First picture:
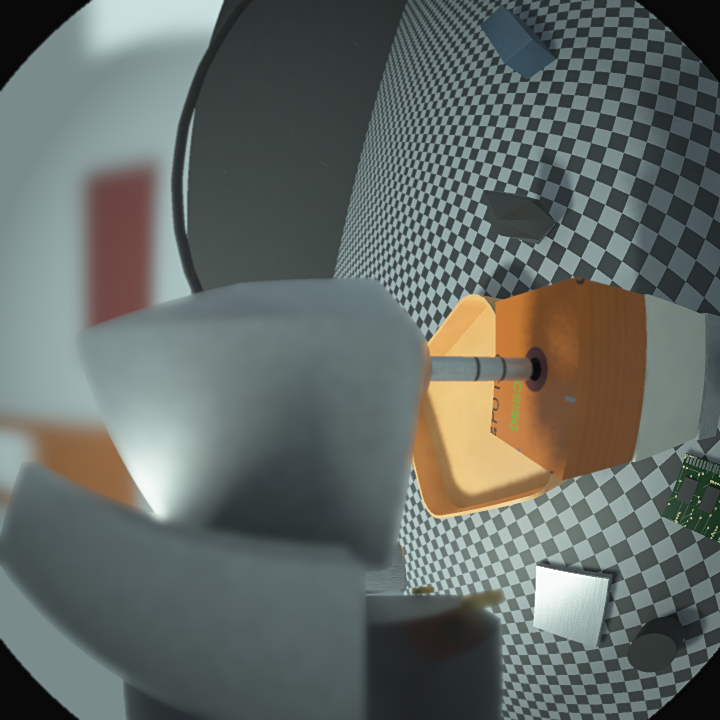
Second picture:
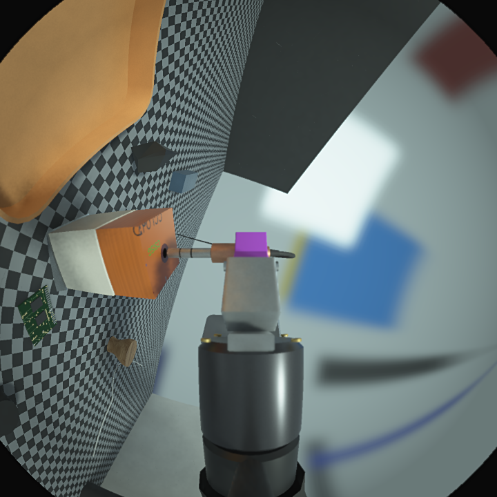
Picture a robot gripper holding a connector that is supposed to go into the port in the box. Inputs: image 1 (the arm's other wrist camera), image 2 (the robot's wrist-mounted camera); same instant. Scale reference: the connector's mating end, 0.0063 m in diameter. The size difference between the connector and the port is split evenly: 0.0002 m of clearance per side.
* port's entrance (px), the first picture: x=534, y=369
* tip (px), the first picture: x=528, y=369
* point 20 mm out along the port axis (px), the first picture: x=471, y=368
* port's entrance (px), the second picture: x=164, y=253
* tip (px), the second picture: x=167, y=252
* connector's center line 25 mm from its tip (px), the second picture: x=204, y=253
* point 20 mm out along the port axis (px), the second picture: x=193, y=253
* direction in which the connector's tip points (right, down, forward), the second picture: [-1.00, 0.00, 0.00]
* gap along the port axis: 2.2 mm
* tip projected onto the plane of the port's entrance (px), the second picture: x=164, y=252
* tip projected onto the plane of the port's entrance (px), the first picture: x=534, y=369
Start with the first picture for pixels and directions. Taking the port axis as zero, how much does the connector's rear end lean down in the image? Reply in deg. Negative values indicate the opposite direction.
0
